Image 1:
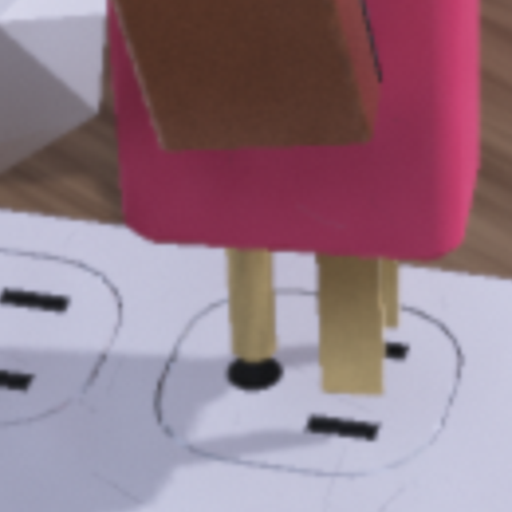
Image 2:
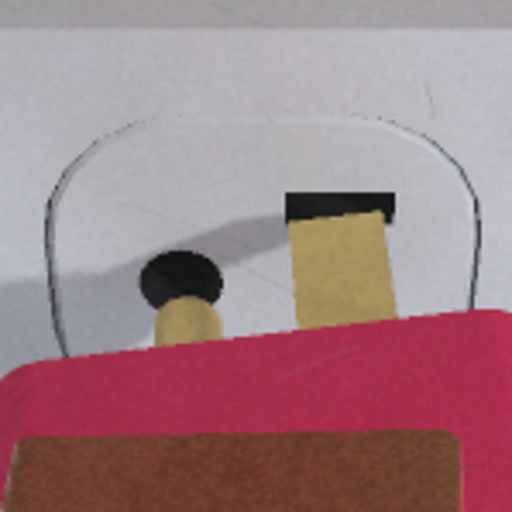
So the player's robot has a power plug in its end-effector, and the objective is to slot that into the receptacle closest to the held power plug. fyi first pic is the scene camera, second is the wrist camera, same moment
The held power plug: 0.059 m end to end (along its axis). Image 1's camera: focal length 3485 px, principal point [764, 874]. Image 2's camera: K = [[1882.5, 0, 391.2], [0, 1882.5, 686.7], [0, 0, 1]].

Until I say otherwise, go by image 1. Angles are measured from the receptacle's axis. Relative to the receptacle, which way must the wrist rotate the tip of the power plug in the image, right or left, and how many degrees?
Right, 2 degrees
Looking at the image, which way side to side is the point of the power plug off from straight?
Left
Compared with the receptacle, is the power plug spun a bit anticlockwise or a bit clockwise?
anticlockwise
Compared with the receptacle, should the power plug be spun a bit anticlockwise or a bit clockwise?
clockwise
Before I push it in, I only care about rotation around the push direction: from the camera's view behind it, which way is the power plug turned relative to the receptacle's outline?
Counterclockwise
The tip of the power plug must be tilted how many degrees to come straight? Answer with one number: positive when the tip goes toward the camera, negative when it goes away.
-8°
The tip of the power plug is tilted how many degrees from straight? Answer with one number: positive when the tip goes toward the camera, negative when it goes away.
+8°
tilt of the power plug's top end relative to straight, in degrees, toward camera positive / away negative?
-8°
